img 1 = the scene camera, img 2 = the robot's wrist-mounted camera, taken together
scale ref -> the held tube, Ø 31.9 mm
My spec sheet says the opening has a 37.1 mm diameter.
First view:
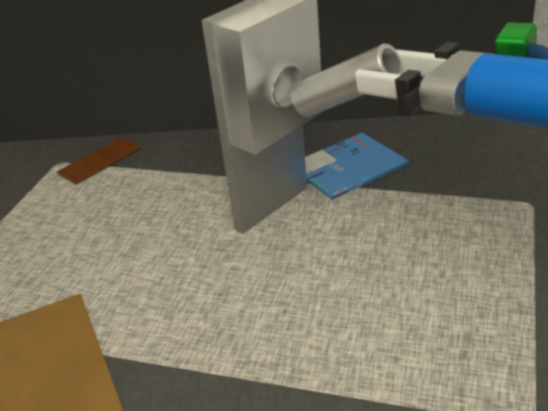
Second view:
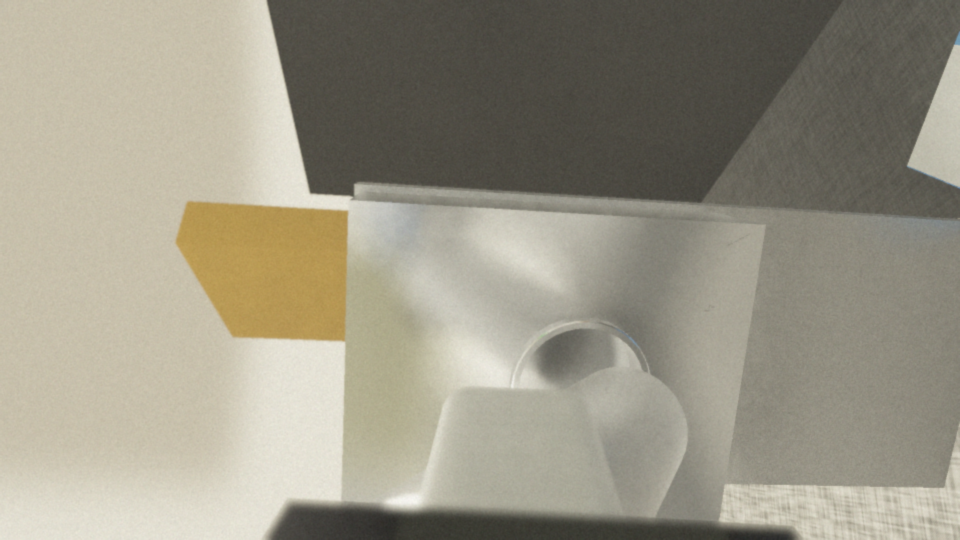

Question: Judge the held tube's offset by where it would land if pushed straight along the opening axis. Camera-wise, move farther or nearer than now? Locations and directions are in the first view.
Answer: Nearer
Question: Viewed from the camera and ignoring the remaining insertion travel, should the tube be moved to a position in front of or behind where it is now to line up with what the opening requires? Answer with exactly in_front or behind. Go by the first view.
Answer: in_front
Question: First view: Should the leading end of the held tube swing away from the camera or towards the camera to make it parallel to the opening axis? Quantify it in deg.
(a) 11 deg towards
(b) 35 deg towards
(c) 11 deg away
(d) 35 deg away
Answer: a
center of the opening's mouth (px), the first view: (288, 86)
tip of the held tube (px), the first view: (303, 99)
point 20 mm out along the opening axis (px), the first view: (304, 91)
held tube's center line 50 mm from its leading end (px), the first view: (344, 81)
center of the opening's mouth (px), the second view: (581, 389)
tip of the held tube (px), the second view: (624, 427)
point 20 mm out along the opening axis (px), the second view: (600, 419)
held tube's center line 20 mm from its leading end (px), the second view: (605, 447)
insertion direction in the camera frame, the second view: [-0.08, -0.20, 0.98]
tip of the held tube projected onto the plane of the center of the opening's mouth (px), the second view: (603, 397)
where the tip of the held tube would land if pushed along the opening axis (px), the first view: (287, 94)
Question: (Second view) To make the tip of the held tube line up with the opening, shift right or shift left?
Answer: left
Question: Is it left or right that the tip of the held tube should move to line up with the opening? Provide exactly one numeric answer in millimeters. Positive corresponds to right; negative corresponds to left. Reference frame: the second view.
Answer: -7
